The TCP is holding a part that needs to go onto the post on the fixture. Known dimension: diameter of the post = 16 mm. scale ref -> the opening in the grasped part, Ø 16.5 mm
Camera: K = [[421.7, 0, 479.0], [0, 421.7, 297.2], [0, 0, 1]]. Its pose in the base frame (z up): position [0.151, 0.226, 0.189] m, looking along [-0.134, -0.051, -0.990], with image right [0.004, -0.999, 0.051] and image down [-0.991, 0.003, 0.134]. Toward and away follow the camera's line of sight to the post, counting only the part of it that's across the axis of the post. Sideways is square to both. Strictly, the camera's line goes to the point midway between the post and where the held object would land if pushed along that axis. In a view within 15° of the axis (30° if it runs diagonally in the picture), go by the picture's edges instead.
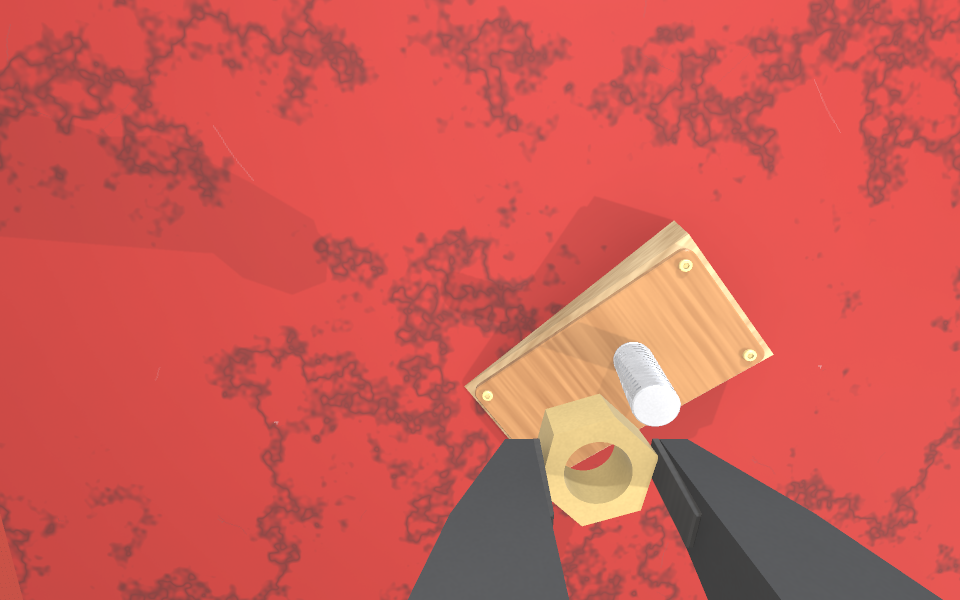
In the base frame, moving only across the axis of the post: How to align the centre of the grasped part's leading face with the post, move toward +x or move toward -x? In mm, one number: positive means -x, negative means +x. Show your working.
Move to the right ≈ 23.1 mm, along [0.34, -0.91, 0.23]
Move further from the camera ≈ 13.6 mm, along [-0.93, -0.36, -0.07]
x: 23.1 × 0.34 + 13.6 × -0.93 = -4.8 mm
Final answer: 4.8

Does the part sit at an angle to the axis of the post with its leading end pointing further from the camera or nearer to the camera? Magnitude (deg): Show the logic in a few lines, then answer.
Leading end at [584, 443]
10 mm back along its center line: [594, 464]
If it were straight, that would be at [588, 467]
The difference has a component of 1.3 px nearer to the camera
At about 3.53 px/mm, that's 1.3 / 3.53 = 0.4 mm
Its rear end leans asin(0.4 / 10) = 2° that way, so its leading end points further from the camera
Final answer: further, 2°

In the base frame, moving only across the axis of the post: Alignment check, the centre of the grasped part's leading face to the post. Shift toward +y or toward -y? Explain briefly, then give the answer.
Move to the right ≈ 23.1 mm, along [0.34, -0.91, 0.23]
Move further from the camera ≈ 13.6 mm, along [-0.93, -0.36, -0.07]
y: 23.1 × -0.91 + 13.6 × -0.36 = -25.9 mm
Final answer: -y

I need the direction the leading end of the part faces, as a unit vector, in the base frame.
[0.06, -0.05, -1.00]

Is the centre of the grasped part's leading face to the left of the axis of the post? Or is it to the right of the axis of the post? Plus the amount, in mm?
left, 23.1 mm

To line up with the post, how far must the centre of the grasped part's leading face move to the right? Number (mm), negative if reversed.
23.1

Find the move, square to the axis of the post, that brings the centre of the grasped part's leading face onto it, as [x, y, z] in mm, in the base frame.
[-4.7, -26.0, 4.3]

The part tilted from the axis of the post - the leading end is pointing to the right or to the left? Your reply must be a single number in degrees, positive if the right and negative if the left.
-9

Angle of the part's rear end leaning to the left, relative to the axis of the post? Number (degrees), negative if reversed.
-9

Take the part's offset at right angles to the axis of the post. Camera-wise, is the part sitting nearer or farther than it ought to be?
nearer

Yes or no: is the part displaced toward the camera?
Yes

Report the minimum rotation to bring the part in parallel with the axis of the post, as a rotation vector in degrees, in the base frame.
[-8, -5, 0]

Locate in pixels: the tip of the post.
[656, 406]

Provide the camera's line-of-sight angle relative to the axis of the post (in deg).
33°

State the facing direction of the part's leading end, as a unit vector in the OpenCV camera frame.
[0.00, -0.19, 0.98]

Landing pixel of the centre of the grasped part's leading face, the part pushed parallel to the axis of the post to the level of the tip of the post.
[575, 389]

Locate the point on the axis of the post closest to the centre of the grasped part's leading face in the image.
[685, 465]
